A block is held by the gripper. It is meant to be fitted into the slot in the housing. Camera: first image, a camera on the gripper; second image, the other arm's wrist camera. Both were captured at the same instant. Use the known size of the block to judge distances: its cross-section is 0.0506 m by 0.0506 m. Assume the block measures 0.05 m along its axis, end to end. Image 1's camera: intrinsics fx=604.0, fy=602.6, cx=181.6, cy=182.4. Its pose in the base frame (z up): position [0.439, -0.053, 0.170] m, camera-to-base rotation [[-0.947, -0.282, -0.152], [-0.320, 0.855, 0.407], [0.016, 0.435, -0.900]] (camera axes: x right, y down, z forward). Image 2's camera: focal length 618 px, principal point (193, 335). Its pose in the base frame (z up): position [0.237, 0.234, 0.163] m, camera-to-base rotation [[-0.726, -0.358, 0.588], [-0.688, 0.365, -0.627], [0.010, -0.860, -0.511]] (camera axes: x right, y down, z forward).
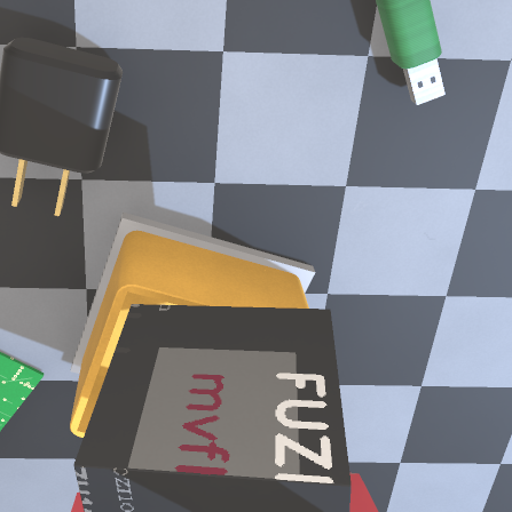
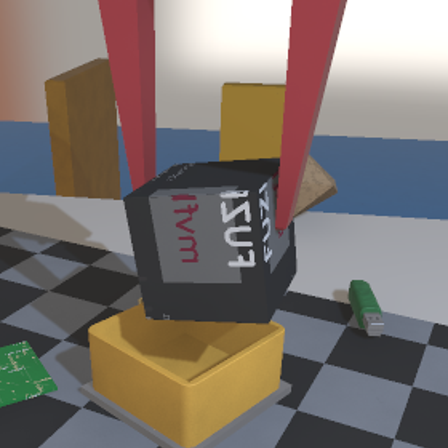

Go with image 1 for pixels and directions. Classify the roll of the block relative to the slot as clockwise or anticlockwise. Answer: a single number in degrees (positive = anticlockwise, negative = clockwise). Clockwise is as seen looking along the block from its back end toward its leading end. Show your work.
Across its leading end, its midline runs from (141, 377) to (327, 385)
Matched to the slot, that would run from (145, 349) to (319, 412)
So it's rolled about 23° anticlockwise
Answer: +23
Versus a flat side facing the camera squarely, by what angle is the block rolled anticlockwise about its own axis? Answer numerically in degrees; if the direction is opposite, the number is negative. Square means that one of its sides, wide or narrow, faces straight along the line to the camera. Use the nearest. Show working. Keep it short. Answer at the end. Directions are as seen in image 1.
Across its leading end, its midline runs from (141, 377) to (327, 385)
Square to the camera, that would run from (141, 369) to (326, 393)
So it's rolled about 7° anticlockwise
Answer: +7
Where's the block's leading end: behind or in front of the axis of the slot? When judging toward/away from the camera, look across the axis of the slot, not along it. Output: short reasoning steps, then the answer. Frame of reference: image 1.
Image 1: leading end at (232, 381), slot at (190, 387)
Image 2: leading end at (225, 294), slot at (186, 328)
Let g be the gap along the axis, d the offset away from image 1's camera, and s the offset to the right in image 1
s ≈ 12.2 mm
In image 1 it looks -1.2 mm out along the axis: 0.7 g + 0.71 d - 0.03 s = -1.2
In image 2 it looks 14.2 mm out along the axis: 0.87 g - 0.47 d - 0.18 s = 14.2
Solving: g = 11.9 mm, d = -12.9 mm
Answer: in front
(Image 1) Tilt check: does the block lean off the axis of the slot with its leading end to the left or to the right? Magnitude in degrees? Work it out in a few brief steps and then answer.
Leading end at (232, 381)
30 mm back along its center line: (223, 476)
If it were straight, that would be at (244, 477)
The difference has a component of 21.1 px to the left
At about 4.39 px/mm, that's 21.1 / 4.39 = 4.8 mm
Its back end leans asin(4.8 / 30) = 9° that way, so its leading end points to the right
Answer: right, 9°
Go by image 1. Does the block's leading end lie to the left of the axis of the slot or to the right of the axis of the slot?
right
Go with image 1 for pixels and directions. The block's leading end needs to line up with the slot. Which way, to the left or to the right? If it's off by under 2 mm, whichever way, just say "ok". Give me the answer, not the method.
left
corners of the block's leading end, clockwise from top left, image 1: (131, 303), (330, 308), (325, 453), (151, 441)
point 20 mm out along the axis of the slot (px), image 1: (192, 442)
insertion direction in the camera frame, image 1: [-0.02, -0.43, 0.90]
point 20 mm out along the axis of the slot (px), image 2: (187, 285)
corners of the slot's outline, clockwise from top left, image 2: (92, 328), (185, 286), (280, 327), (188, 382)
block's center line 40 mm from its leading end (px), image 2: (213, 201)
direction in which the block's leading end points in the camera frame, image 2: [0.14, 0.88, 0.45]
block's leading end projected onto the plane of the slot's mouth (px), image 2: (224, 319)
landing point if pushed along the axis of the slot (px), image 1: (228, 351)
